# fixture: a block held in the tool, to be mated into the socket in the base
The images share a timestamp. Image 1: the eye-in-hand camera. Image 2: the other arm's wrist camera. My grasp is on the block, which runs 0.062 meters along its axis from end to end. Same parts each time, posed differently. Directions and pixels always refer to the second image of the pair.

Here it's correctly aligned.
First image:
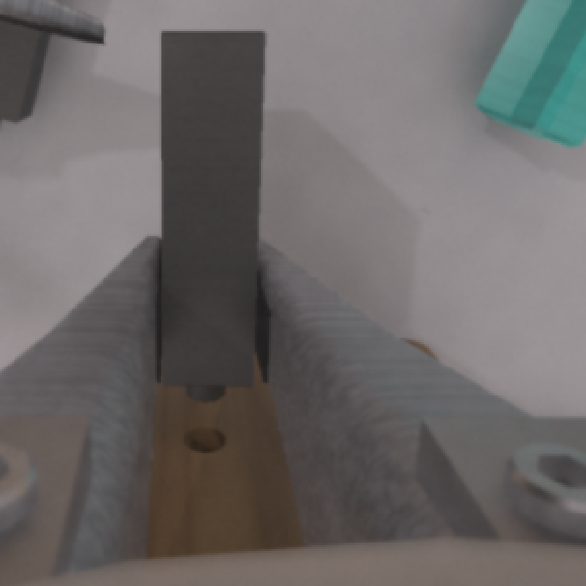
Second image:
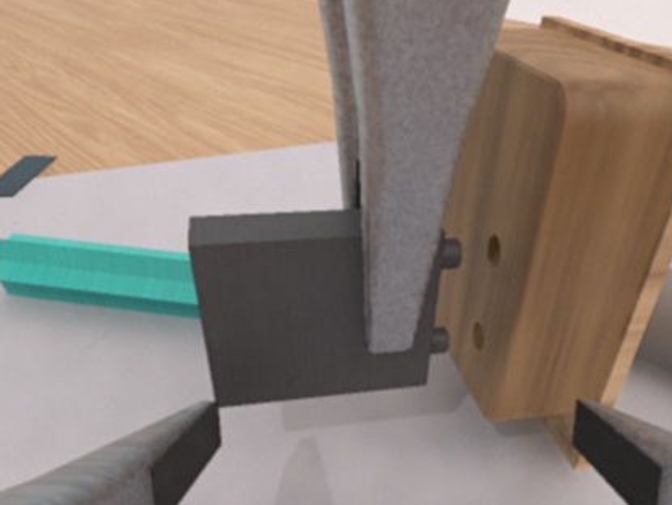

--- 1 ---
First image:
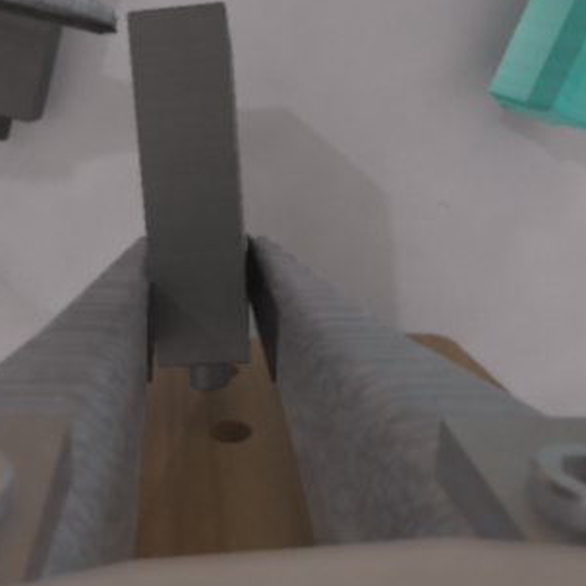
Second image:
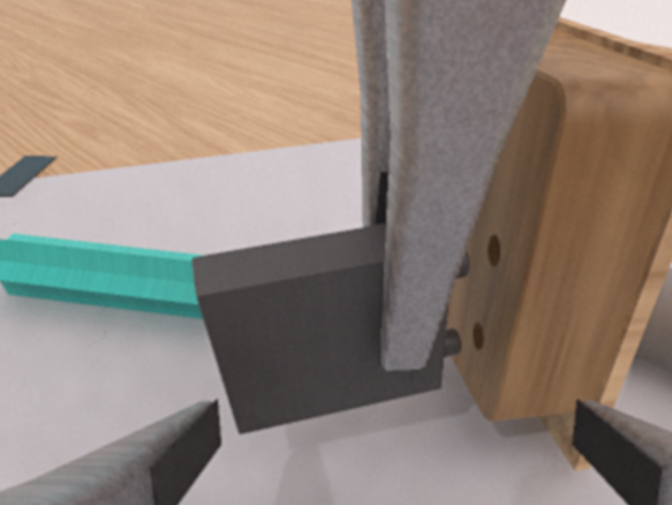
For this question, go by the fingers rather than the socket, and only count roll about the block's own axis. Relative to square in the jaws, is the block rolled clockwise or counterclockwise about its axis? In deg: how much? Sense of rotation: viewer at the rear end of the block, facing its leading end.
6° clockwise
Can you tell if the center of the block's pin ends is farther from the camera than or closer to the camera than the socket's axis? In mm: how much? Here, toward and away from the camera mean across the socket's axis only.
2 mm closer
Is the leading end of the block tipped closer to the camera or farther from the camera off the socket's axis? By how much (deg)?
0°
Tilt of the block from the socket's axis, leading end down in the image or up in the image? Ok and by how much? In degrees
7° up
